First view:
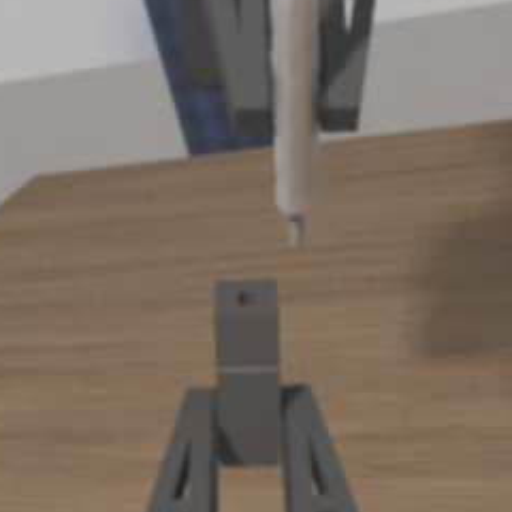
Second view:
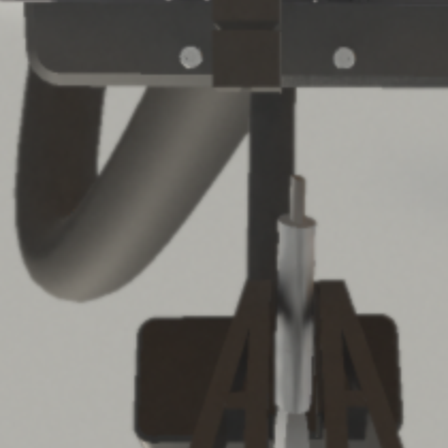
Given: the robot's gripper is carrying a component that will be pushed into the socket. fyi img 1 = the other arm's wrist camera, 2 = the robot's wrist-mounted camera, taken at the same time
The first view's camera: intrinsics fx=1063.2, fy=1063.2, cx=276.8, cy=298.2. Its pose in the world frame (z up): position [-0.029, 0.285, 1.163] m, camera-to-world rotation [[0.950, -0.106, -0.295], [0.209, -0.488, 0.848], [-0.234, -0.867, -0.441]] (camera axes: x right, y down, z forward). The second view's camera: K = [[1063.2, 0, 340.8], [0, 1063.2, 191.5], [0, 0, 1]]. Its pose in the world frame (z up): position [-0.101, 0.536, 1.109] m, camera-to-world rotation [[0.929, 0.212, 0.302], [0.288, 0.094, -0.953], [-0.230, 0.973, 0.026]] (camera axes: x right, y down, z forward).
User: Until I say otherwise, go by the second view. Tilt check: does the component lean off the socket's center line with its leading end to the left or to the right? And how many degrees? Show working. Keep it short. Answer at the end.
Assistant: Leading end at (298, 177)
30 mm back along its center line: (293, 387)
If it were straight, that would be at (297, 398)
The difference has a component of 3.9 px to the left
At about 7.25 px/mm, that's 3.9 / 7.25 = 0.5 mm
Its back end leans asin(0.5 / 30) = 1° that way, so its leading end points to the right
Answer: right, 1°
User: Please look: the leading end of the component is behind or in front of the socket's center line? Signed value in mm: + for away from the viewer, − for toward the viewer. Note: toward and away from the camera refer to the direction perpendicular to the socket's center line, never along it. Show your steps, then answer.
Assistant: The second view: leading end at (298, 177), socket at (248, 89)
The first view: leading end at (298, 238), socket at (246, 297)
Let g be the gap along the axis, d the offset away from the second view's camera, and s the offset to the right in the second view
s ≈ 6.6 mm
In the second view it looks 11.7 mm out along the axis: 1.0 g + 0.05 d = 11.7
In the first view it looks 6.9 mm out along the axis: 0.89 g - 0.45 d - 0.01 s = 6.9
Solving: g = 11.4 mm, d = 7.0 mm
Answer: 7.0
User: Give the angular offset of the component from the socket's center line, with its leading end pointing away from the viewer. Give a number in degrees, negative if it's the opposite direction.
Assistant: -9
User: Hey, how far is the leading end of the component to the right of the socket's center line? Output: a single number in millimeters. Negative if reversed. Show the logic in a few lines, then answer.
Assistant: Leading end at (298, 177), socket at (248, 89)
Gap along the axis ≈ 11.3 mm
Pushed straight in, it lands at (298, 93)
Its miss has a component of 50.3 px to the right
Scale that way ≈ 7.67 px/mm
Offset = 50.3 / 7.67 = 6.6 mm
Answer: 6.6
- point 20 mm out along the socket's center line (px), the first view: (242, 151)
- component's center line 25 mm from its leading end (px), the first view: (295, 41)
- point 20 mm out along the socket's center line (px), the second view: (248, 246)
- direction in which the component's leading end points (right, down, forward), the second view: [0.03, -0.98, -0.21]
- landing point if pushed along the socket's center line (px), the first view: (298, 322)
